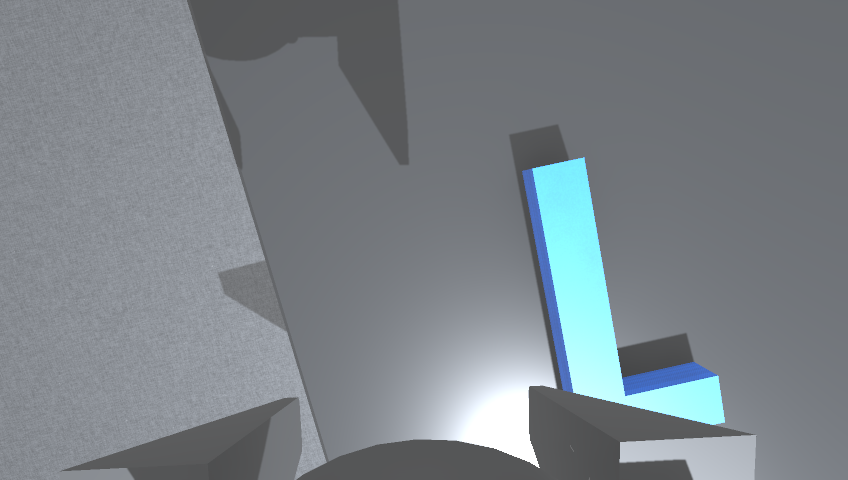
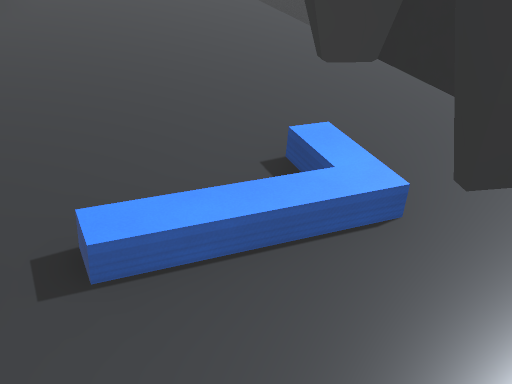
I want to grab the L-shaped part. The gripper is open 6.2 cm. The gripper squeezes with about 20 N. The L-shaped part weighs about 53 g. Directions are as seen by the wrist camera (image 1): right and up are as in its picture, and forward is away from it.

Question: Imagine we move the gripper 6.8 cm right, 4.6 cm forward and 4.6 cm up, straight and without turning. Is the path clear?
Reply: Yes.

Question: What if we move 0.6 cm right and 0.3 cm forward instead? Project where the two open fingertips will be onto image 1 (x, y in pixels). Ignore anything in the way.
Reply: (324, 418) and (546, 407)

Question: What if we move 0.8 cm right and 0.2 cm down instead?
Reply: (328, 429) and (556, 417)

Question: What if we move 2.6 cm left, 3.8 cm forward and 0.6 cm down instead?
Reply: (258, 394) and (431, 386)
